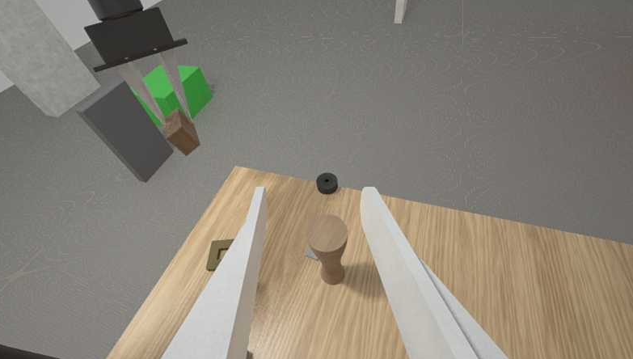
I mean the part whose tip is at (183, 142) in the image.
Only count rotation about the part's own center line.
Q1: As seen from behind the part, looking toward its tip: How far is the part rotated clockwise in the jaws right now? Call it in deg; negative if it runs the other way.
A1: 18
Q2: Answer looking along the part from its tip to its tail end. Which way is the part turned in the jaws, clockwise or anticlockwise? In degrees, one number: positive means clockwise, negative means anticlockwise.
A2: -18
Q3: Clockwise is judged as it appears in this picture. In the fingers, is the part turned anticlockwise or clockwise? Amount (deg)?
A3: 18° anticlockwise
